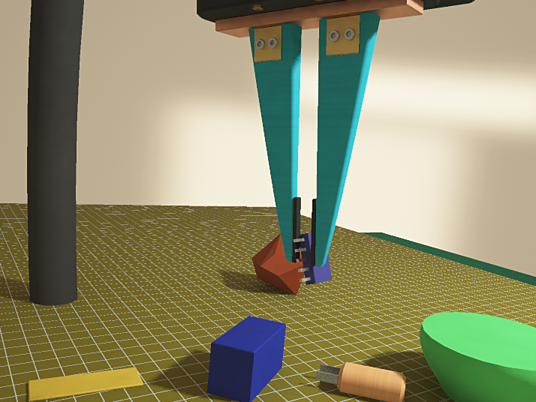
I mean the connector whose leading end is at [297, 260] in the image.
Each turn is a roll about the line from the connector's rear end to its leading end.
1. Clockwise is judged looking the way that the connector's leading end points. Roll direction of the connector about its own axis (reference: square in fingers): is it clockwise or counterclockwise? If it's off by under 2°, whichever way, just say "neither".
clockwise
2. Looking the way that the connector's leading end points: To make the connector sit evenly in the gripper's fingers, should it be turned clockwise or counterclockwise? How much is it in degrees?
16° counterclockwise
